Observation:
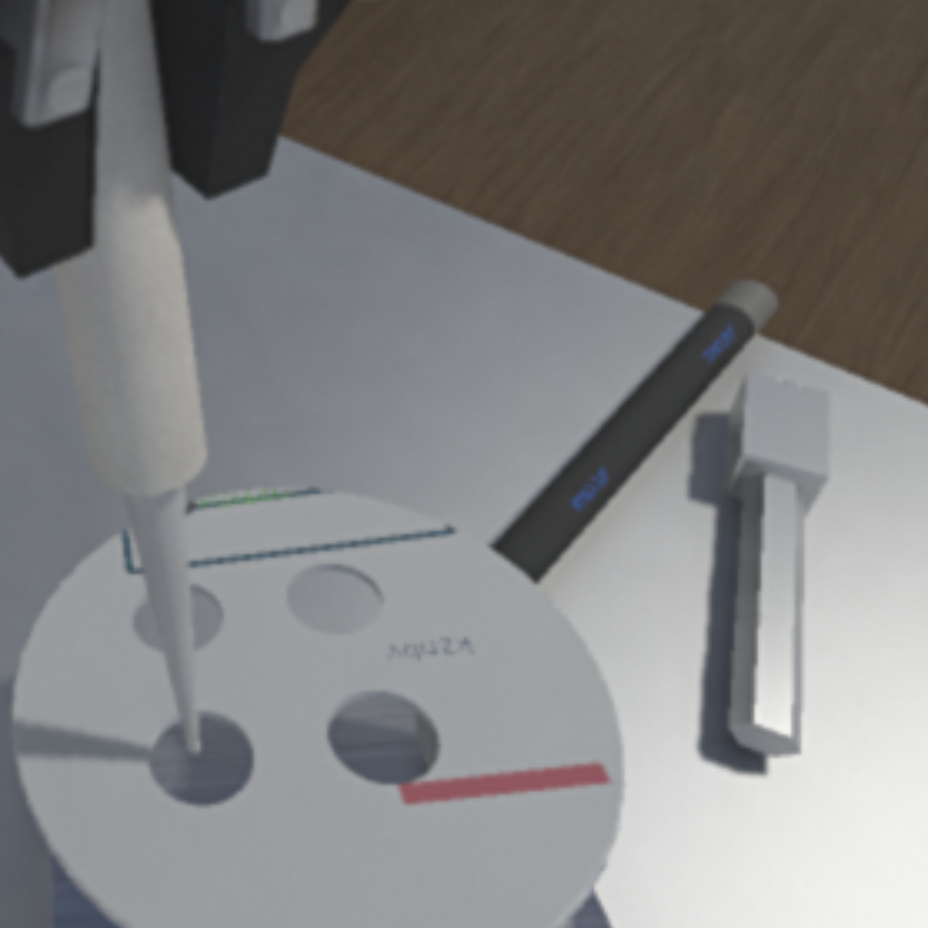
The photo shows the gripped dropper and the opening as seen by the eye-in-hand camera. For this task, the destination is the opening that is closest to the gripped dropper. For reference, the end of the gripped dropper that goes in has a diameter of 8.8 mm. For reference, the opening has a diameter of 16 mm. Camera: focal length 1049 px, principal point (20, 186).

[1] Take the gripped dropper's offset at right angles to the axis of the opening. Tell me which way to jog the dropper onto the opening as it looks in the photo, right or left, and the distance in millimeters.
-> Right, 1 millimeter
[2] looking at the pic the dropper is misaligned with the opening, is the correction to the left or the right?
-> to the right
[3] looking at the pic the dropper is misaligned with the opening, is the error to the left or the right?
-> to the left
